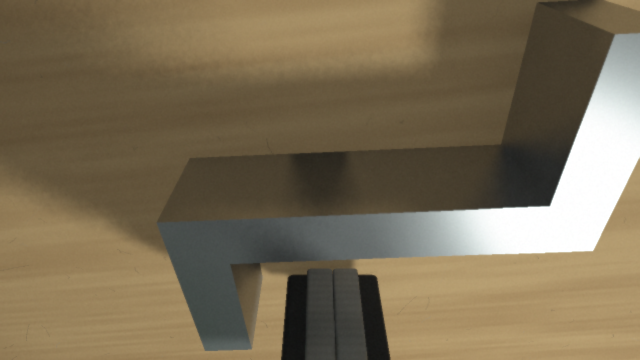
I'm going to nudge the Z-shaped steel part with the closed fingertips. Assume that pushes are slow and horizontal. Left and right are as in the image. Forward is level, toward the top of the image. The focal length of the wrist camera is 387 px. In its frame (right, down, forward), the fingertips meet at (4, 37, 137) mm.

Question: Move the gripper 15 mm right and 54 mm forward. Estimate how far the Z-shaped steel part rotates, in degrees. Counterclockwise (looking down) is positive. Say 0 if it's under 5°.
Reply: 0

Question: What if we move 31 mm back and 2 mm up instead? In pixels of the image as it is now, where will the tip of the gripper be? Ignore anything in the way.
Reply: (330, 340)
